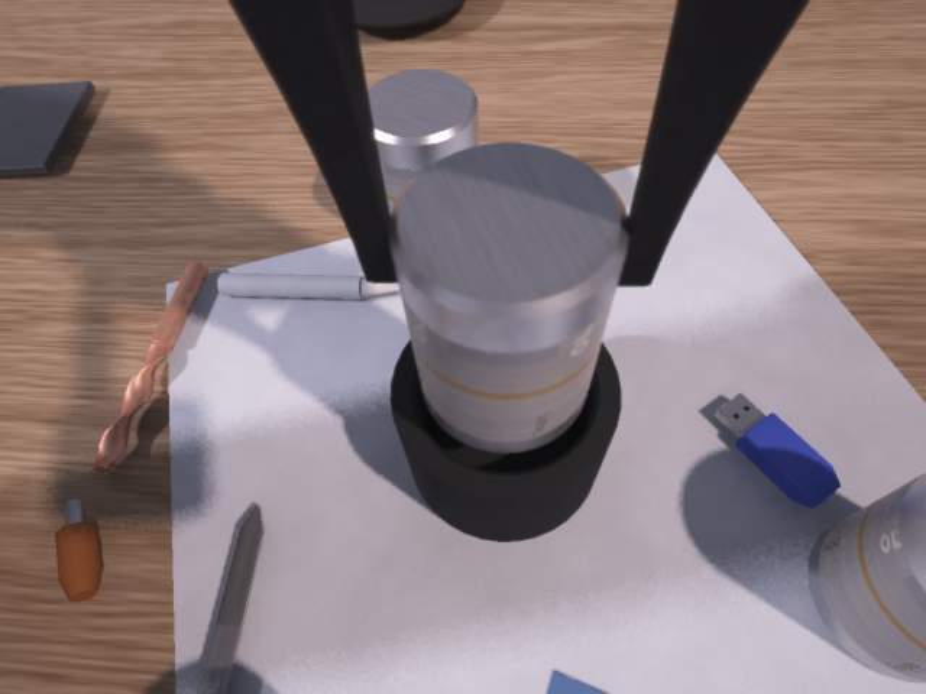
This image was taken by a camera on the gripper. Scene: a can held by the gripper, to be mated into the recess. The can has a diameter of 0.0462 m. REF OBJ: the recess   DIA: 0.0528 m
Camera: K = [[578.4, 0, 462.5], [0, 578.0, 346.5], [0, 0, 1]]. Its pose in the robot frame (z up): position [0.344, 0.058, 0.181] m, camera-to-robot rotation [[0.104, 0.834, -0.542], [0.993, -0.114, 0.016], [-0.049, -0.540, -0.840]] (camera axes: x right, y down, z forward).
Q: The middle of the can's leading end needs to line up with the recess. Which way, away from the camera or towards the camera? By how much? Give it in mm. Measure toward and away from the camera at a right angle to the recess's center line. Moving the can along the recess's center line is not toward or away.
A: away, 2.4 mm

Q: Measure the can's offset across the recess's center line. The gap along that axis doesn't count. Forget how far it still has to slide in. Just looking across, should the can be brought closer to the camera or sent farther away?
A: farther away

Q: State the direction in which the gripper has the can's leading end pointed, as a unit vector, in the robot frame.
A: [0.00, 0.00, -1.00]

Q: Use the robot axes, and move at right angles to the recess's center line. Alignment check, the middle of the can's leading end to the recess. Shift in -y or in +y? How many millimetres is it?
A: +y, 0.6 mm

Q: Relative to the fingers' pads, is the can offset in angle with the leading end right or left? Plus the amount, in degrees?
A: 0 degrees

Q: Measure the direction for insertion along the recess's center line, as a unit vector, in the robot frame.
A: [0.00, 0.00, -1.00]

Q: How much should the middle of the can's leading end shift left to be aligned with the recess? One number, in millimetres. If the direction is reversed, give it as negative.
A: -0.2

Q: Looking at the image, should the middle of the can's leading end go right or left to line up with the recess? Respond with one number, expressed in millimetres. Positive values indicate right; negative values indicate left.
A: +0.2

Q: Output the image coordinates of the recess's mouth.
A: (504, 385)

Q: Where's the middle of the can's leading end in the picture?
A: (503, 378)

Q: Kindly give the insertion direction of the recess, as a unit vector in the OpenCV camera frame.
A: [0.05, 0.54, 0.84]

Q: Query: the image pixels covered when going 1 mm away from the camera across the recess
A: 3.0

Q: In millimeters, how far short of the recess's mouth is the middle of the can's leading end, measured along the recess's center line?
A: 8.4 mm

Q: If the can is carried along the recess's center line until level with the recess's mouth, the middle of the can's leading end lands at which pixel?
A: (503, 392)

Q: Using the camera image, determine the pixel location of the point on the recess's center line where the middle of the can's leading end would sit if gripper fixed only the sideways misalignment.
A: (504, 371)

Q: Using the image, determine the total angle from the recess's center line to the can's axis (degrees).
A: 0 degrees
